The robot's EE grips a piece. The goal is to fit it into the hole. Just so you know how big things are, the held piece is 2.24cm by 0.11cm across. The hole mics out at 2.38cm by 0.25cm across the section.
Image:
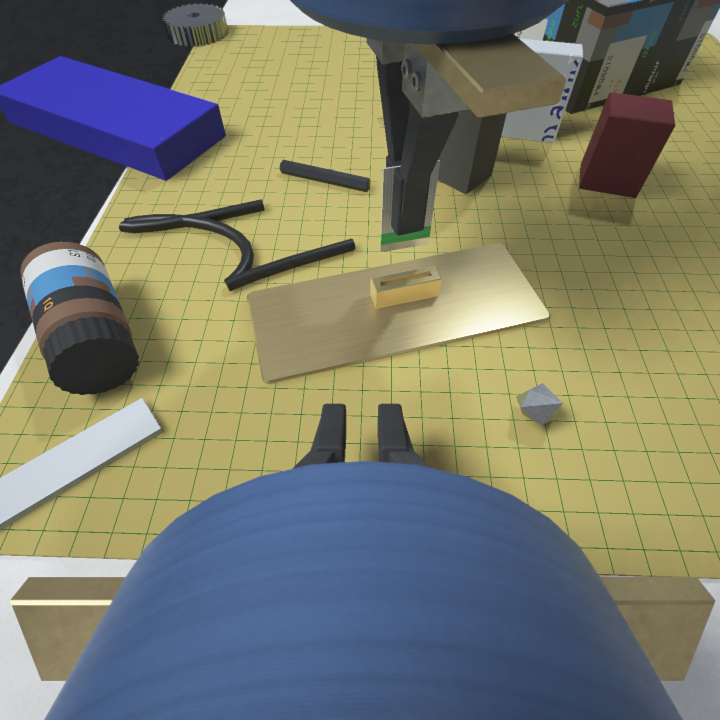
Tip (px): (404, 247)
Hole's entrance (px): (406, 278)
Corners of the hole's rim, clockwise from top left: (380, 281), (430, 271), (432, 275), (381, 285)
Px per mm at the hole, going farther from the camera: 1.6
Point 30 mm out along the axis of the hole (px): (411, 223)
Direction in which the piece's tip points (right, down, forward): [0.00, 0.58, 0.82]
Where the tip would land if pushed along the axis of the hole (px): (403, 260)

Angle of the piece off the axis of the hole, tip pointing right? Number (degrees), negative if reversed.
0

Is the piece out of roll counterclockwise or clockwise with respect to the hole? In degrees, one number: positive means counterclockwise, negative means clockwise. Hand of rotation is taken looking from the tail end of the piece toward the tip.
-2

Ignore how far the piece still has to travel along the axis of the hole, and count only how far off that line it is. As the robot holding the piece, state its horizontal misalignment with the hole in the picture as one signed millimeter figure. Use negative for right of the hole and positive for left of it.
+2.0 mm

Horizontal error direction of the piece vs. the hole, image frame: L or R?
L

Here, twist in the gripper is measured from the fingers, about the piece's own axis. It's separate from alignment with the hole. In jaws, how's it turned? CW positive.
+4°

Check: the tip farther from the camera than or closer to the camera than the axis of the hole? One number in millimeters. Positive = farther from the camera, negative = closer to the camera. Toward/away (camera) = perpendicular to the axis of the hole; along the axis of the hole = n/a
+11.5

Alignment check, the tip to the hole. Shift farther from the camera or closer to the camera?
Closer
